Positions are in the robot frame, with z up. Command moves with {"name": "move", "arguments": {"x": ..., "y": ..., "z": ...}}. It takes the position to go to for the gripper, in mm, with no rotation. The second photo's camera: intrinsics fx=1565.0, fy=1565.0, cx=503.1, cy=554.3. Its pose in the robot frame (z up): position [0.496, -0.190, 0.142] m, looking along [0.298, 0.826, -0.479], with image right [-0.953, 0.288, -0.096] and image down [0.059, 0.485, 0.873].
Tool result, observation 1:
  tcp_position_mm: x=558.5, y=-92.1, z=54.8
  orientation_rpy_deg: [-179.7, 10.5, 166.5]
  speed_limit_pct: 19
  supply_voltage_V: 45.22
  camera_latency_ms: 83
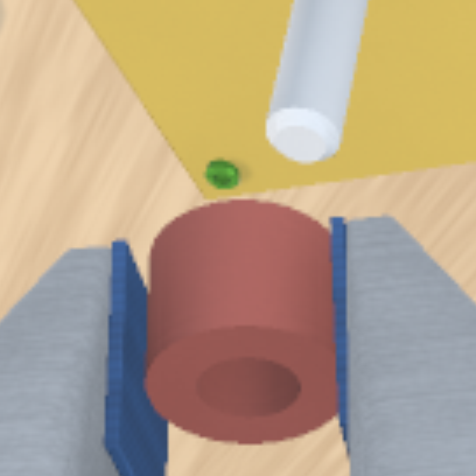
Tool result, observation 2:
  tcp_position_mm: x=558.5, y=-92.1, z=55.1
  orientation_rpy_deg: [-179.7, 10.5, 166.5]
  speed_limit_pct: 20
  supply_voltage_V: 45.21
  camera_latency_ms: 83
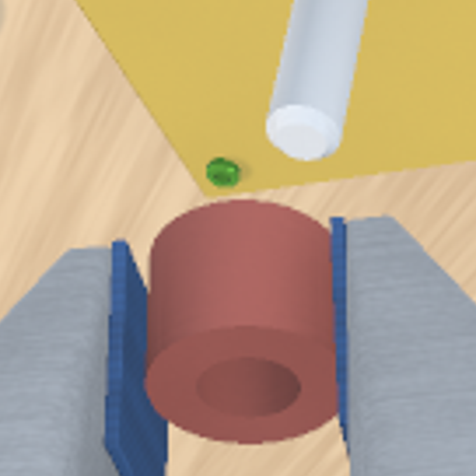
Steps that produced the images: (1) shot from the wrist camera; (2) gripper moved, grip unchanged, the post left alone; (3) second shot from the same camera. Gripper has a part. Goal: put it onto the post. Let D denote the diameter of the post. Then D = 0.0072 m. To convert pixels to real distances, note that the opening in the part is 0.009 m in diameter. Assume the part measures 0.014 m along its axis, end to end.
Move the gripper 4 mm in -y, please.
{"name": "move", "arguments": {"x": 558.5, "y": -96.1, "z": 55.1}}
